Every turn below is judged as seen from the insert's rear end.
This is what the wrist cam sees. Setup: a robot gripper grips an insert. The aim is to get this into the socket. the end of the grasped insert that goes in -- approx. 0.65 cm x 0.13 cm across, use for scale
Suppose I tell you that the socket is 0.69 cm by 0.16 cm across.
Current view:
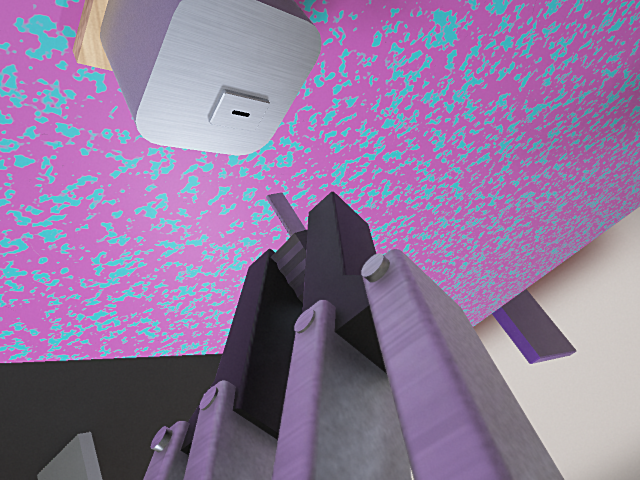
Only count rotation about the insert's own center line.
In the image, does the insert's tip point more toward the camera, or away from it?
away

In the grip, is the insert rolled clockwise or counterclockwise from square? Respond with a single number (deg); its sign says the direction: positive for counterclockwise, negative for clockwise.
+18
